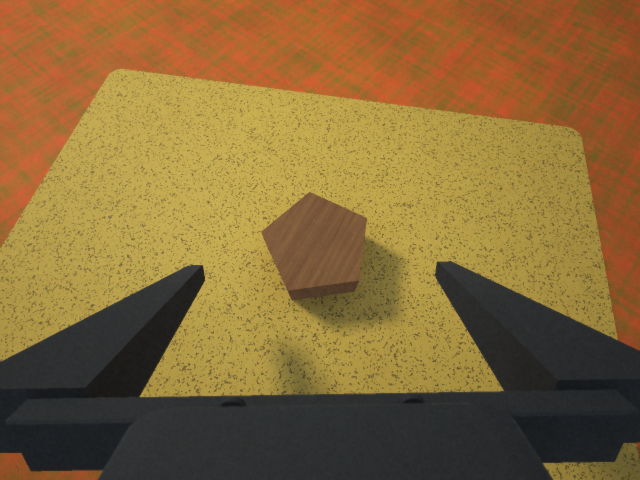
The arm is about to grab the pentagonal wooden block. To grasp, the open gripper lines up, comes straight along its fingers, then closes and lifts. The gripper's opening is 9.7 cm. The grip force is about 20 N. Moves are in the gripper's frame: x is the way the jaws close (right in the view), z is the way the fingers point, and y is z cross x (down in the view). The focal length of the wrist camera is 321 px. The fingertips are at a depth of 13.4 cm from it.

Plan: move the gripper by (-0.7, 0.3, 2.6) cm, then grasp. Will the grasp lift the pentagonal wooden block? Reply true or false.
true
